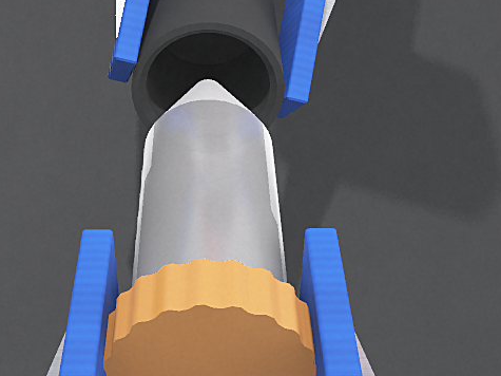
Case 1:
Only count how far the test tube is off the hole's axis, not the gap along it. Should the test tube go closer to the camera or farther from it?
Farther
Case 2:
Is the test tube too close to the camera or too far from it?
Too close
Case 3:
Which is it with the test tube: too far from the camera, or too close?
Too close to the camera, 1 mm.
